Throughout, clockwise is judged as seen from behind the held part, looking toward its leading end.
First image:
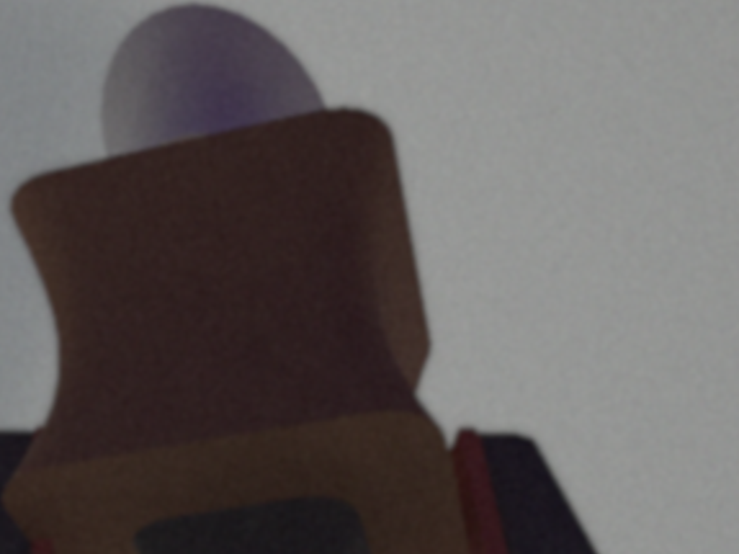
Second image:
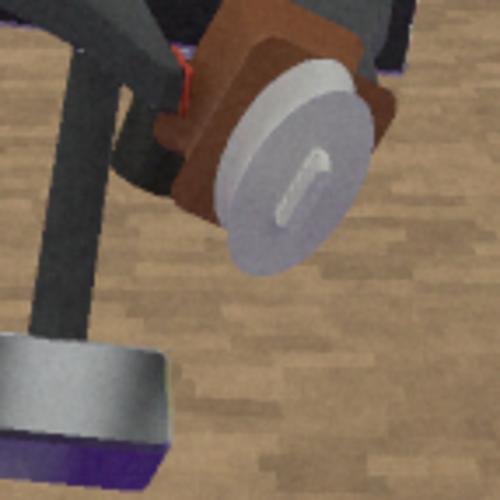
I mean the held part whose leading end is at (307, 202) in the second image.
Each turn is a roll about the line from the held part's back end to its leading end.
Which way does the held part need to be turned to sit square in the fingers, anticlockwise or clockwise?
clockwise

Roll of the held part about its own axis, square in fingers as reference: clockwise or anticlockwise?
anticlockwise
